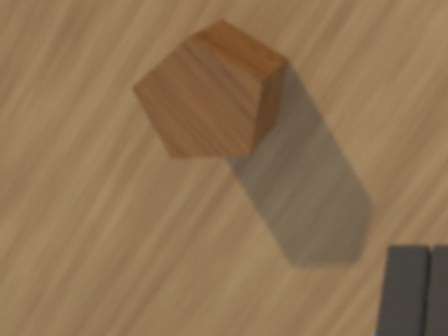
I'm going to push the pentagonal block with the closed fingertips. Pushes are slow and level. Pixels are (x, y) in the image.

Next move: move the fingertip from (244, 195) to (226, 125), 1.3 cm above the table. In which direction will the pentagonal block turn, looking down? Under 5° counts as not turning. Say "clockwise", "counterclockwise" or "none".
none
